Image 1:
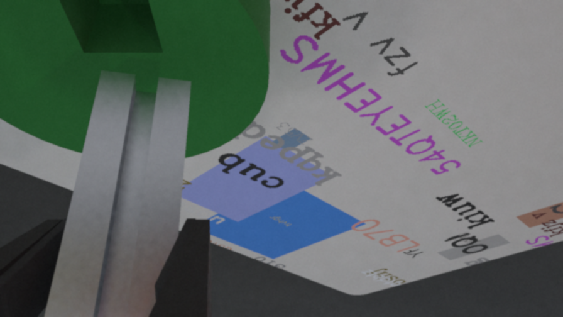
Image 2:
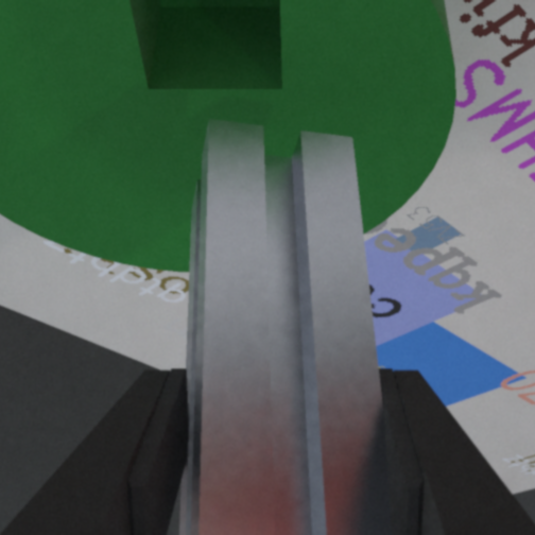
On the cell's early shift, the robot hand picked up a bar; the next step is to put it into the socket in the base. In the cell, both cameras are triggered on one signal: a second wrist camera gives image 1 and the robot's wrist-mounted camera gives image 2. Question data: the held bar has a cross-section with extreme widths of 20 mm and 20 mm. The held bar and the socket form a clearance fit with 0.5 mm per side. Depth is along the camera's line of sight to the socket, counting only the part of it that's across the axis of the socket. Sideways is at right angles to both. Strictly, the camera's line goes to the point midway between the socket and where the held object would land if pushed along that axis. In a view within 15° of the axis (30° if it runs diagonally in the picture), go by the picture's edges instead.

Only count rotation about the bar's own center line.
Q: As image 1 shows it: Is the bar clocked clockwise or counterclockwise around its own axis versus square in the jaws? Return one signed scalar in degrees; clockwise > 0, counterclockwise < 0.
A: +13

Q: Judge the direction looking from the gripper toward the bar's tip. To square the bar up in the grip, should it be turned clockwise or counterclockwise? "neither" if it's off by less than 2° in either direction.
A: Counterclockwise

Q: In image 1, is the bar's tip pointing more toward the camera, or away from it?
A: Away

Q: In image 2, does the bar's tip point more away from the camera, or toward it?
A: Away

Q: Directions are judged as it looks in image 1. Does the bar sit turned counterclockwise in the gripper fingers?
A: No

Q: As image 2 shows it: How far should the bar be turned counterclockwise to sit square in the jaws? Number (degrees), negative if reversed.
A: +13
